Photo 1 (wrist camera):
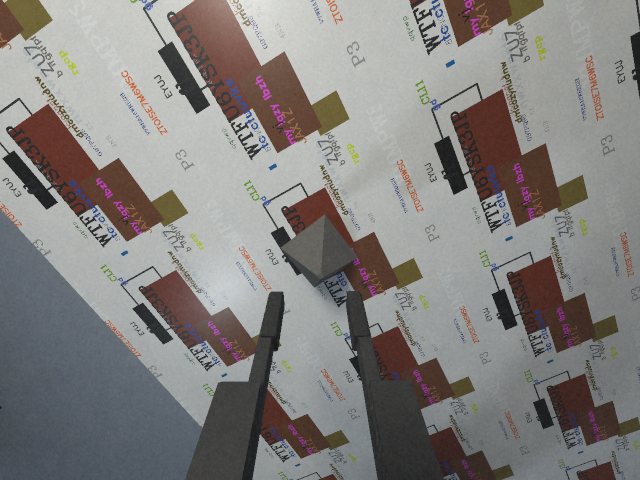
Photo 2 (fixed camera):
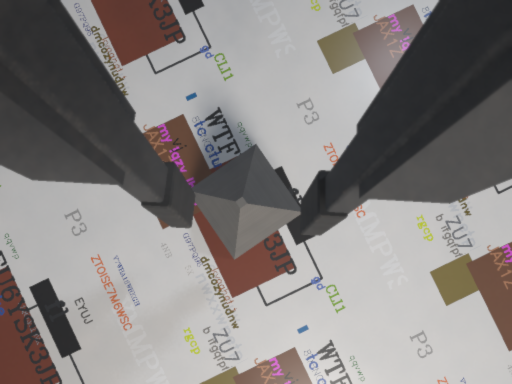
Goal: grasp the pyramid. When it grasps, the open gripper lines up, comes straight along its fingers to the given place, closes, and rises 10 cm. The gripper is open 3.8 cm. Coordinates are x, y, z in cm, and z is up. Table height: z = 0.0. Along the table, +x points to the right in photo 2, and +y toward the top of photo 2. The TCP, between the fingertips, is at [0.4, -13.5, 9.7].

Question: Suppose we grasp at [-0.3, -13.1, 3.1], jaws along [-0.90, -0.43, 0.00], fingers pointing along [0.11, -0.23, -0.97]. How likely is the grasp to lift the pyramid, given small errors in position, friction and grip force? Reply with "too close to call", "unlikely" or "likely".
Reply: too close to call
